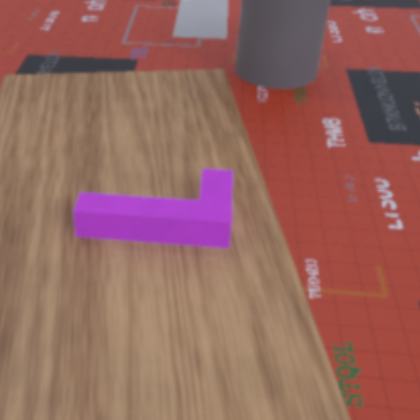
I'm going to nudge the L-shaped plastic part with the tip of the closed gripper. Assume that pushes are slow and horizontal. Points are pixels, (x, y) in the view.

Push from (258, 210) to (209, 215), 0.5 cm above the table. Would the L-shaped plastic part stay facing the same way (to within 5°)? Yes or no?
Yes
